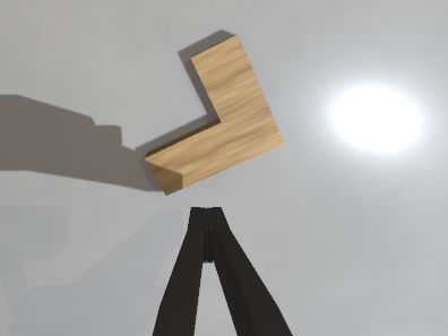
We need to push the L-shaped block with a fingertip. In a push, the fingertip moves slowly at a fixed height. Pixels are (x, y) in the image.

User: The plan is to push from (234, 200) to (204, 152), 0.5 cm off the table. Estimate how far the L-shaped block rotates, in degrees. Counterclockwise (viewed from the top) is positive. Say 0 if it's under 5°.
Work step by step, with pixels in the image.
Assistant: In the image, it goes mostly up.
The center of mass is at (218, 125).
The push's line passes left of the center of mass.
Pushing up, left of the center of mass, turns it clockwise.
Answer: -23
